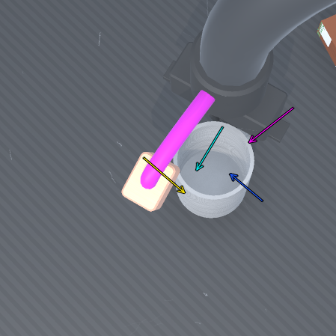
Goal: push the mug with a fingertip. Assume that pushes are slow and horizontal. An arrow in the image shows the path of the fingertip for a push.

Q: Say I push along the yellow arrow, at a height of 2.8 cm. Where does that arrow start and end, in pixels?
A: From (143, 158) to (184, 192)

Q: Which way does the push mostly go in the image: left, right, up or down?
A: right

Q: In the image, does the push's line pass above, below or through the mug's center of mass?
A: Below it

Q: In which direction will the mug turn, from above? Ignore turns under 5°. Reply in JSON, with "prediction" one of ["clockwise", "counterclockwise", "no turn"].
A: {"prediction": "counterclockwise"}
